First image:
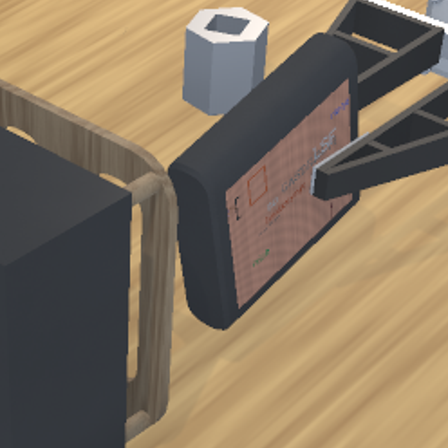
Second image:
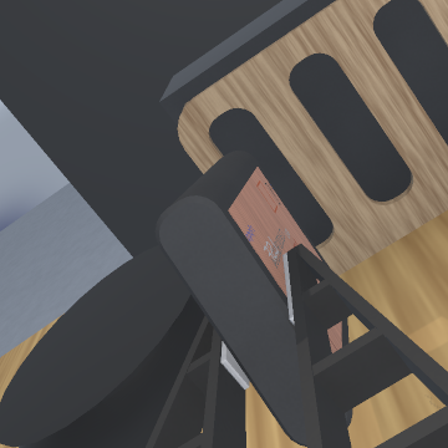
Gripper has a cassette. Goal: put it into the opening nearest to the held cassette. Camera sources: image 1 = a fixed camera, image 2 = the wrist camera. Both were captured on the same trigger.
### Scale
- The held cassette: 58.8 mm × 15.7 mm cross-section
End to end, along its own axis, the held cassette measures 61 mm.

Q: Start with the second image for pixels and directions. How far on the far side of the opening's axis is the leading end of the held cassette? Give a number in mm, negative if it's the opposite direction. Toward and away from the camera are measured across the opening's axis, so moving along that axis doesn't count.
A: 5.3
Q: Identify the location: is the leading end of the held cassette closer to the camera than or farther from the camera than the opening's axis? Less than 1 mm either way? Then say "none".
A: farther
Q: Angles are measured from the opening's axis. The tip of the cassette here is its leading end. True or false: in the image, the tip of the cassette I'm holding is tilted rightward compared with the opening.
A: True
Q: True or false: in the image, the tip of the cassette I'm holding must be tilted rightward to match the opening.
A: False
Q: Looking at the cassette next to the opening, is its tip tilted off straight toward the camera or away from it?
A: Its tip is tilted off away from the camera.
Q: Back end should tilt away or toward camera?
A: away
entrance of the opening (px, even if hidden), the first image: x=121, y=277
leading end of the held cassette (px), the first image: x=197, y=253
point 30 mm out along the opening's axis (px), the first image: x=198, y=229
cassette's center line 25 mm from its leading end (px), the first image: x=256, y=196
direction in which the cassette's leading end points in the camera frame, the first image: [-0.68, 0.65, -0.33]
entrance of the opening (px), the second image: x=272, y=183
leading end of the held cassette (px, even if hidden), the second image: x=278, y=235
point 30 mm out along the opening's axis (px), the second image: x=275, y=224
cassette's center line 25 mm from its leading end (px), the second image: x=270, y=264
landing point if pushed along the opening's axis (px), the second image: x=275, y=197
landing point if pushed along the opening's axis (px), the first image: x=127, y=297
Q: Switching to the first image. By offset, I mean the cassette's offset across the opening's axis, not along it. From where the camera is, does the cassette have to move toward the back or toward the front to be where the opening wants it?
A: front
